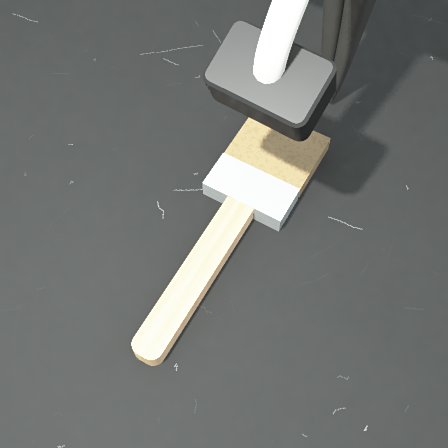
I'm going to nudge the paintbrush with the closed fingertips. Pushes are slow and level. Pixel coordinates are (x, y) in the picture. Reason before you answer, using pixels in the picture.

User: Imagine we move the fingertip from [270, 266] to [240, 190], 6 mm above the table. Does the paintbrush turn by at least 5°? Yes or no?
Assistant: Center of mass: [242, 204]
Looking along the push, its line passes 2 mm right of the center of mass.
That leaves almost no lever to turn it.
Answer: No
